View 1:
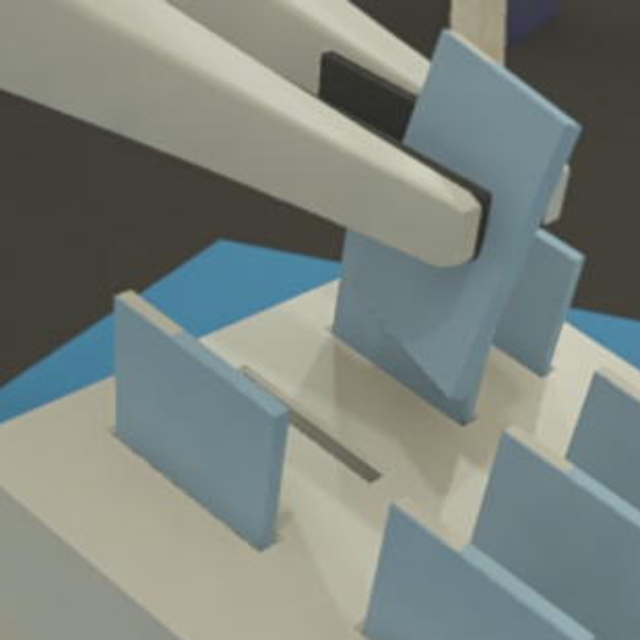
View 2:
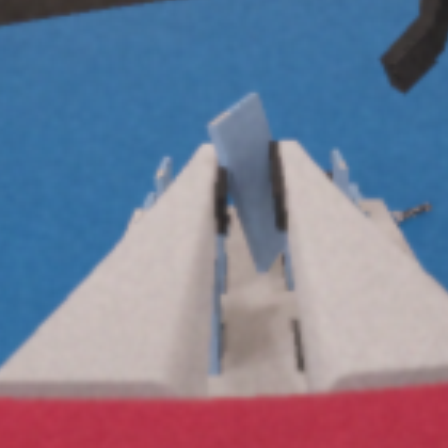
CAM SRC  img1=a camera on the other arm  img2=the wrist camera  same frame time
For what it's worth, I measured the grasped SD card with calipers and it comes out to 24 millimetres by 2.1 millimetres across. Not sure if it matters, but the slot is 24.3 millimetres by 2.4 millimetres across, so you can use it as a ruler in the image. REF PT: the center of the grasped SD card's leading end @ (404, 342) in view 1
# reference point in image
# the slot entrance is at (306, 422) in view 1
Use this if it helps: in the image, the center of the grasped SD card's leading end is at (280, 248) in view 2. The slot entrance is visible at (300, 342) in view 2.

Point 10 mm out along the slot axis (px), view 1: (314, 360)
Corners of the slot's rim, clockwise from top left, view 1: (230, 375), (245, 368), (384, 471), (370, 480)
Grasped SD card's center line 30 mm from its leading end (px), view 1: (501, 93)
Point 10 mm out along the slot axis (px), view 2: (299, 299)
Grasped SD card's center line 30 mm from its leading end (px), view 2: (236, 116)
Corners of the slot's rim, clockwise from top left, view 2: (291, 317), (302, 316), (311, 370), (298, 371)
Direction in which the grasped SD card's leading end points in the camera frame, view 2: [0.31, 0.93, 0.19]
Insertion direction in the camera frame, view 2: [0.04, 0.98, 0.20]
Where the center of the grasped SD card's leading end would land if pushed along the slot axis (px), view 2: (283, 322)
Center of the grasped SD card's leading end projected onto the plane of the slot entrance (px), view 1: (381, 455)
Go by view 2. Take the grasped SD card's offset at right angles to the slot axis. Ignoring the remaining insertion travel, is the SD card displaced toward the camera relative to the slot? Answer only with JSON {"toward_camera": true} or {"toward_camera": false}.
{"toward_camera": false}
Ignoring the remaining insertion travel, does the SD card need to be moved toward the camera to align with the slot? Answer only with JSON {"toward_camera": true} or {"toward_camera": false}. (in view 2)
{"toward_camera": true}
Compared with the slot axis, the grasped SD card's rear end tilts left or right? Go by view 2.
Left
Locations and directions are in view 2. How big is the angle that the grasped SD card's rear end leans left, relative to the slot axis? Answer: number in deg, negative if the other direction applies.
15
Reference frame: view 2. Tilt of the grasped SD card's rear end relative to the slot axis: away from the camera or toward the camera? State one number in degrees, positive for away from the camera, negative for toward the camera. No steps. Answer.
-1
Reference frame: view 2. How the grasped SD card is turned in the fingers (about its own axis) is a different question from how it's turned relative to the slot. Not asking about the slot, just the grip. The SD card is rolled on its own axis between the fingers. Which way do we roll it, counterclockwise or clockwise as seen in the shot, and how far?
Counterclockwise, 21°
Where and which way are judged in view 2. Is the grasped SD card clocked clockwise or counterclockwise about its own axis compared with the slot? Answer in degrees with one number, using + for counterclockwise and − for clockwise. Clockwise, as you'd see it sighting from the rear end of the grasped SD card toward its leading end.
-21
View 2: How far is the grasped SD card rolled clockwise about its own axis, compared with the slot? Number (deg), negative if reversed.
21
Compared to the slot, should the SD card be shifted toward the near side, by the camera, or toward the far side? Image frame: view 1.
Toward the far side, 3.5 mm.
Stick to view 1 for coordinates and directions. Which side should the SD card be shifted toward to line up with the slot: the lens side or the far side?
the far side
